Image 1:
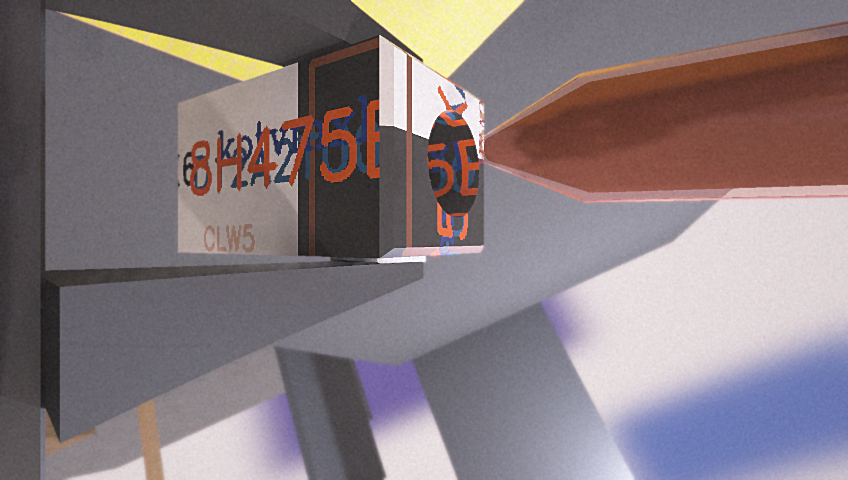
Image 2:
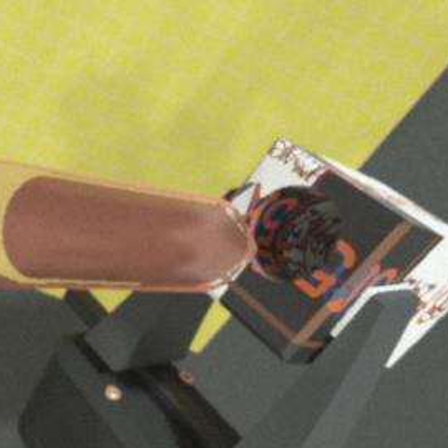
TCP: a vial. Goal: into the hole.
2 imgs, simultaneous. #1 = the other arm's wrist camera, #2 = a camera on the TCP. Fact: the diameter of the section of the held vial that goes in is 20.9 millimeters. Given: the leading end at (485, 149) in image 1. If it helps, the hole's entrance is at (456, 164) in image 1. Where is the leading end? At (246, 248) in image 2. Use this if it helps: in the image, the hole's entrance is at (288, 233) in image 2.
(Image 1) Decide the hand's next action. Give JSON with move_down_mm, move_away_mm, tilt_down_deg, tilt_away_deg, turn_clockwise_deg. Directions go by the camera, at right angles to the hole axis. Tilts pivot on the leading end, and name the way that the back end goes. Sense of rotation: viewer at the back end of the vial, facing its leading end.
{"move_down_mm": 2.3, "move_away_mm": 6.3, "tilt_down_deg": -1, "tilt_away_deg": 4, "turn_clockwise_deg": 0}
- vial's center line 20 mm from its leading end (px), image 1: (594, 138)
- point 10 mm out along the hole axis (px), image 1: (498, 160)
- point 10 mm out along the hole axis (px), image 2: (268, 227)
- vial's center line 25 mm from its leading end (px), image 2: (186, 242)
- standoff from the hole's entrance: 10.1 mm
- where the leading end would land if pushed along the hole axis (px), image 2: (267, 253)
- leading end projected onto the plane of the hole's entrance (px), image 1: (440, 155)
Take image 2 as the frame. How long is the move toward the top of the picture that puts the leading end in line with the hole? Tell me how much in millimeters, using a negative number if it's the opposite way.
5.9
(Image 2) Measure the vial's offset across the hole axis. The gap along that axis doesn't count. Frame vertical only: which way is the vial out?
Toward the bottom
